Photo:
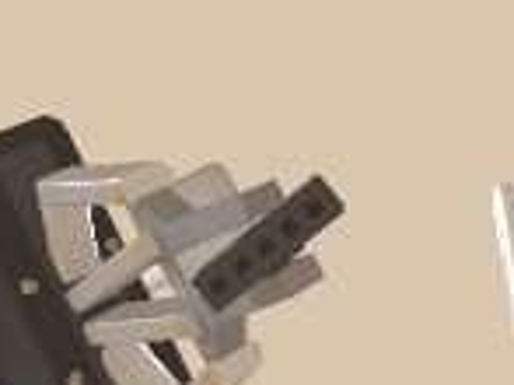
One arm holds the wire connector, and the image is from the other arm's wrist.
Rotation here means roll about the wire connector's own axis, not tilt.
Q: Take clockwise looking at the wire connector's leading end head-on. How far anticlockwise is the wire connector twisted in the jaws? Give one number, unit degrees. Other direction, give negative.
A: 13
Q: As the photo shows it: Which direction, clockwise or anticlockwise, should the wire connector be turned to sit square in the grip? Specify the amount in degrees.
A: 13° clockwise
